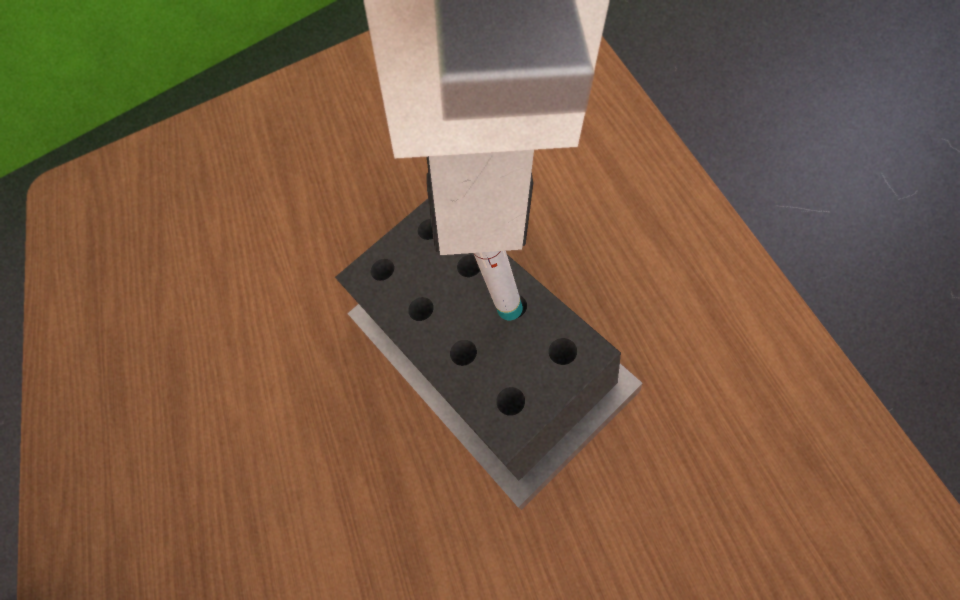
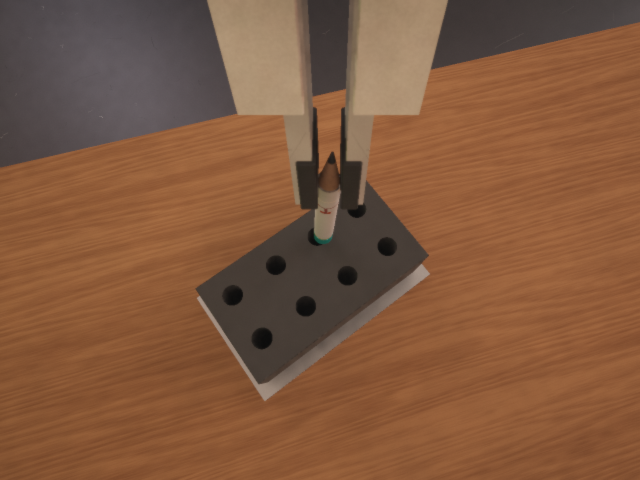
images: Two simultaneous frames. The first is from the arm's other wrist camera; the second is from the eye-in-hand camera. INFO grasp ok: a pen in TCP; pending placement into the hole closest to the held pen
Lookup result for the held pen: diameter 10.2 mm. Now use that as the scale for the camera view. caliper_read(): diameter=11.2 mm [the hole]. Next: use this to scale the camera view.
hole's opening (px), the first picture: (513, 306)
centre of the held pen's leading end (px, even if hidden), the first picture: (510, 309)
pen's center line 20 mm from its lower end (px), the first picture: (502, 289)
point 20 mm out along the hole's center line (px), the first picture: (506, 284)
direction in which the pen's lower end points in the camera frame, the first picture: [0.18, 0.40, 0.90]
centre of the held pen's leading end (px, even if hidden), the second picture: (323, 235)
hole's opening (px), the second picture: (317, 236)
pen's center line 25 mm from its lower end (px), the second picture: (324, 220)
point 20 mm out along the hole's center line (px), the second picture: (317, 224)
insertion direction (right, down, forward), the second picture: [-0.03, 0.29, 0.96]
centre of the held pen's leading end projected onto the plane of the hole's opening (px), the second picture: (323, 238)
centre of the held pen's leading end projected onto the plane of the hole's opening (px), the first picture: (511, 314)

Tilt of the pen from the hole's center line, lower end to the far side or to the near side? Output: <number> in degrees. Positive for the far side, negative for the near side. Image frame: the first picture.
2

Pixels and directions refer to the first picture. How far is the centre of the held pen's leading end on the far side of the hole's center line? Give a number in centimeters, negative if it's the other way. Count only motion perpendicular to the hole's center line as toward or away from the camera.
-0.31

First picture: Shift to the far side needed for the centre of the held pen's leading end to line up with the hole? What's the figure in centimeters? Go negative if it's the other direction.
0.31

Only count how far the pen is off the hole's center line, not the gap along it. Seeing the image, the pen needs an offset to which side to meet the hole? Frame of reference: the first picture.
The right

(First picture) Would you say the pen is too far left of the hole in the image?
Yes
